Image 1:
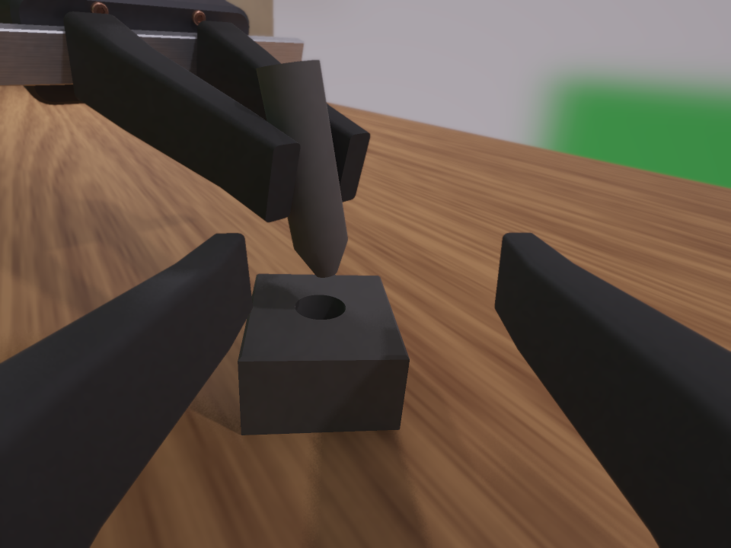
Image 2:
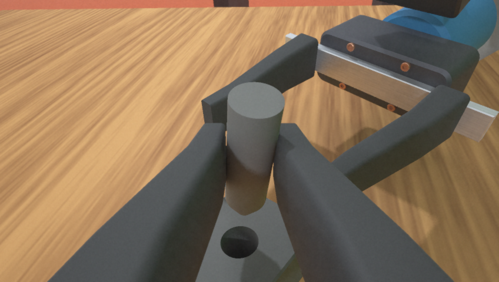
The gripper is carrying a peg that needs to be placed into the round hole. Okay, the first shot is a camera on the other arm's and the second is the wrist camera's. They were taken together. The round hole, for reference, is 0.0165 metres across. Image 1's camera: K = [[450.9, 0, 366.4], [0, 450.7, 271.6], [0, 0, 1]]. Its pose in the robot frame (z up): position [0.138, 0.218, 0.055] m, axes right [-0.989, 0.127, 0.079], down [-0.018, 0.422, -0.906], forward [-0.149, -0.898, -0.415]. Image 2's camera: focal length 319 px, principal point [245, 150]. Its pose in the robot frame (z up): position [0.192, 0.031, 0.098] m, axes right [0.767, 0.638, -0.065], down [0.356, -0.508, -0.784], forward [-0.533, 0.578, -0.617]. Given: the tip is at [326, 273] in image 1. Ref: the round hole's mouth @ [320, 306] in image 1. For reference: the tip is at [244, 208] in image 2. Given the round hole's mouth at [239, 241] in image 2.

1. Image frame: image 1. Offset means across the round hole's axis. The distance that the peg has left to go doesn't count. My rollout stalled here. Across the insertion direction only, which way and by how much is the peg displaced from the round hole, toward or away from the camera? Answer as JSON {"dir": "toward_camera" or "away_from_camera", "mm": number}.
{"dir": "toward_camera", "mm": 5.9}
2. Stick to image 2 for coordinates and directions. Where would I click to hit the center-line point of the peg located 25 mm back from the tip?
[248, 171]
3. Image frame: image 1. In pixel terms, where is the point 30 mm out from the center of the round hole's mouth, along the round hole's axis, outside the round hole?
[324, 218]
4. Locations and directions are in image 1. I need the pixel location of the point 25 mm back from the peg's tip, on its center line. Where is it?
[311, 191]
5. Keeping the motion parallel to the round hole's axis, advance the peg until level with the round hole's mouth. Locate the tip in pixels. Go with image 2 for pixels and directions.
[246, 231]
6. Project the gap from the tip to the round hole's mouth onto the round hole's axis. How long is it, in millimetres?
14.9 mm
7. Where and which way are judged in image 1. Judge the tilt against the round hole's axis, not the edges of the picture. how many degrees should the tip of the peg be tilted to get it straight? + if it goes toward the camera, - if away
-2.2°
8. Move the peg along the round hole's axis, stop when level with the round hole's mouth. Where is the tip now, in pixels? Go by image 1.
[324, 316]
